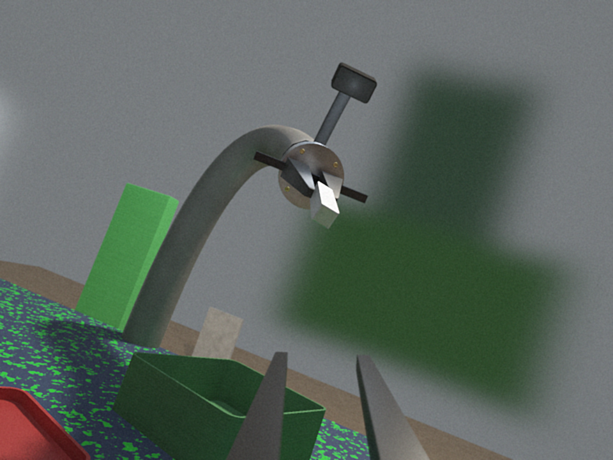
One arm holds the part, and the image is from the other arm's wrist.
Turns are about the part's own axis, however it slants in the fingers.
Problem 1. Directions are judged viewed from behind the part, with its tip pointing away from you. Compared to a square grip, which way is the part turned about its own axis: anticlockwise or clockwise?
Anticlockwise
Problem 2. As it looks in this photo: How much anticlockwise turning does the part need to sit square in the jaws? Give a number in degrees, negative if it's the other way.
+10
